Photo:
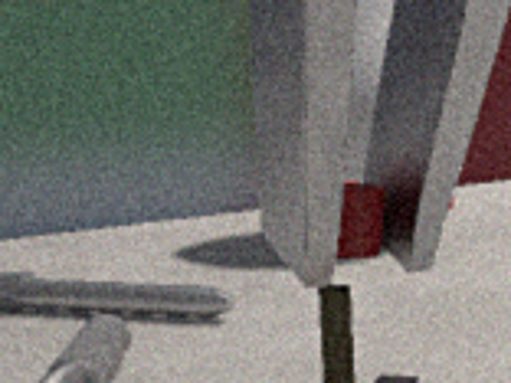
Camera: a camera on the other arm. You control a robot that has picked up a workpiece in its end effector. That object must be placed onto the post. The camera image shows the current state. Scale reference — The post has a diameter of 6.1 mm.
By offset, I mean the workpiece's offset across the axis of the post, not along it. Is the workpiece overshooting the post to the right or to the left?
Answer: right
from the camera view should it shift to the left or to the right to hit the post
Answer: to the left
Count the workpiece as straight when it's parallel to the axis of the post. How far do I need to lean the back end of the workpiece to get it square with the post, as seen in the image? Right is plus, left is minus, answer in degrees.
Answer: -7°
